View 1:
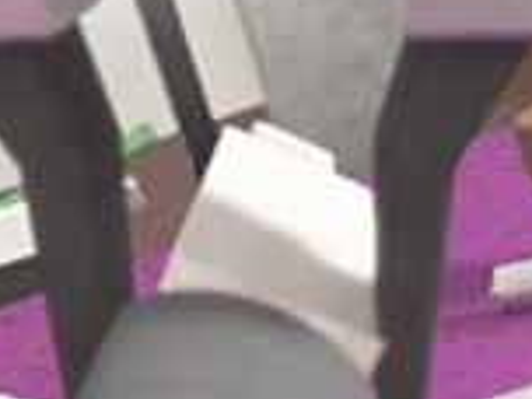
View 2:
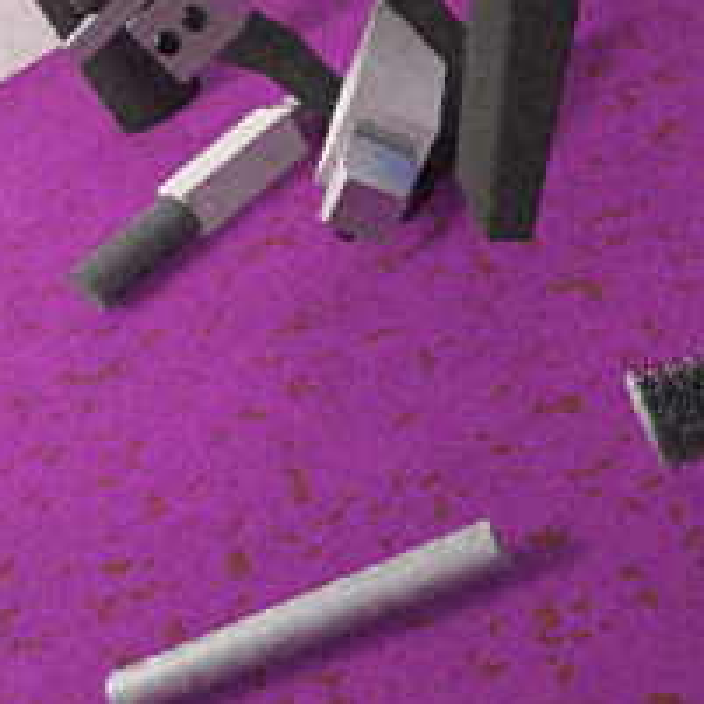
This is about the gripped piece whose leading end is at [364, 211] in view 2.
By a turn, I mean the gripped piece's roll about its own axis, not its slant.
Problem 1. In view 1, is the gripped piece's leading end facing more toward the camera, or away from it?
Away

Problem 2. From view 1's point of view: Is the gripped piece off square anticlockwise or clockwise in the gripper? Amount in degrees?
25 degrees clockwise

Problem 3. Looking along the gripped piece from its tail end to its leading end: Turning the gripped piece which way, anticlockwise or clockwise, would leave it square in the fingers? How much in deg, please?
25 degrees anticlockwise

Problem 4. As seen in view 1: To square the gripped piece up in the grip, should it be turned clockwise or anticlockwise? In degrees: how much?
25 degrees anticlockwise
